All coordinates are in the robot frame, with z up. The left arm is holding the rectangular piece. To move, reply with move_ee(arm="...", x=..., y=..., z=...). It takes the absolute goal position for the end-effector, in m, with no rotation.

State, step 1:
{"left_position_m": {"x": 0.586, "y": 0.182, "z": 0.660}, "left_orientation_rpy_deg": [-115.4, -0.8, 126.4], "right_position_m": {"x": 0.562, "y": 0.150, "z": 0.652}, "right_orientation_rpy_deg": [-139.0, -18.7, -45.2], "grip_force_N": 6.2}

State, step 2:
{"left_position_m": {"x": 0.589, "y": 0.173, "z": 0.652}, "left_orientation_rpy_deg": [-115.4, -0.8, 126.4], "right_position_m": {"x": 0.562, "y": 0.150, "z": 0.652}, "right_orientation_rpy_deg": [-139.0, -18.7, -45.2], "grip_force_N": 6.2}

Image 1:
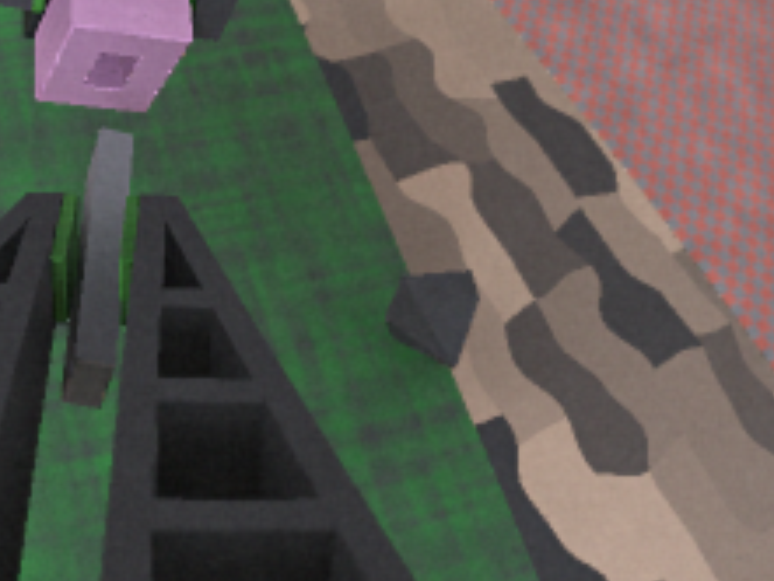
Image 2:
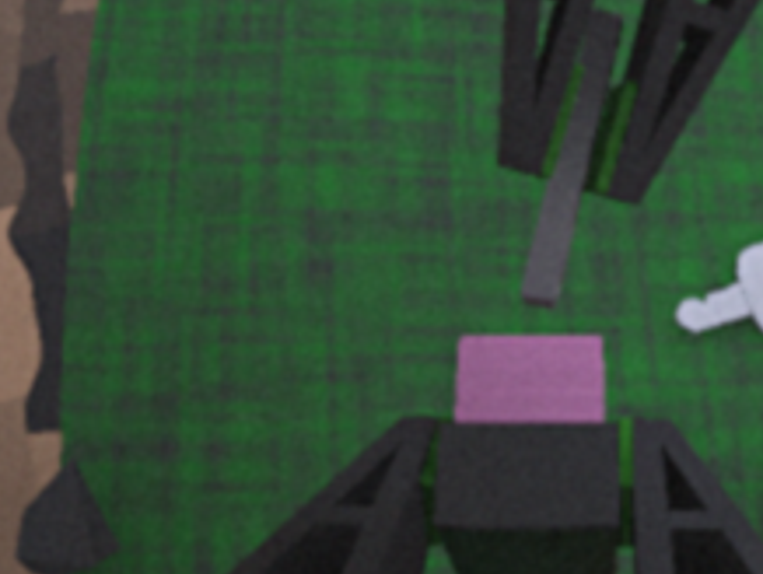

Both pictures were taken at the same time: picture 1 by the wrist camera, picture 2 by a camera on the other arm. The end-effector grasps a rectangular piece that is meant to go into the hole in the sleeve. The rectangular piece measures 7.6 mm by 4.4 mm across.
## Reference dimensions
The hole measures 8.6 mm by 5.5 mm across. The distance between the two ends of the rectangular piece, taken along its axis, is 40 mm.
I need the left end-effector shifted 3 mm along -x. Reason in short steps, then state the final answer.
Now at {"x": 0.589, "y": 0.173, "z": 0.652}
Move by {"x": -0.003, "y": 0.000, "z": 0.000}
x: 0.589 - 0.003 = 0.586
y: 0.173 + 0.000 = 0.173
z: 0.652 + 0.000 = 0.652
So: move_ee(arm="left", x=0.586, y=0.173, z=0.652)
